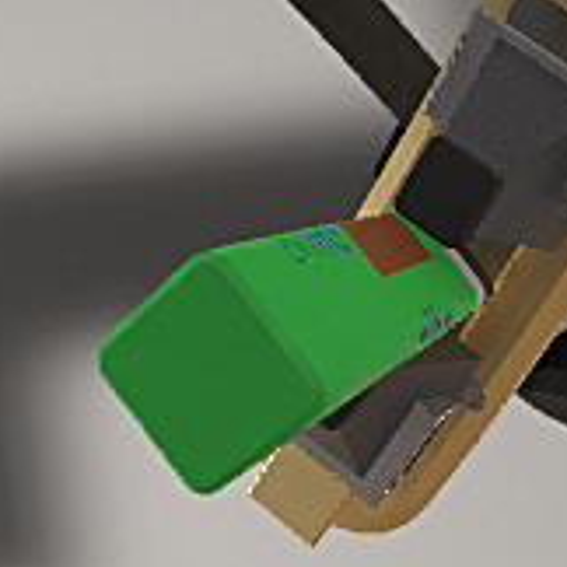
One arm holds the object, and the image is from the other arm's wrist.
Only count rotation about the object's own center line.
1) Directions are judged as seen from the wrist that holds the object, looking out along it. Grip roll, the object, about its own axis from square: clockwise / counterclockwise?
counterclockwise

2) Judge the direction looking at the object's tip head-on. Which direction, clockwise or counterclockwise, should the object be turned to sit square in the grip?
counterclockwise
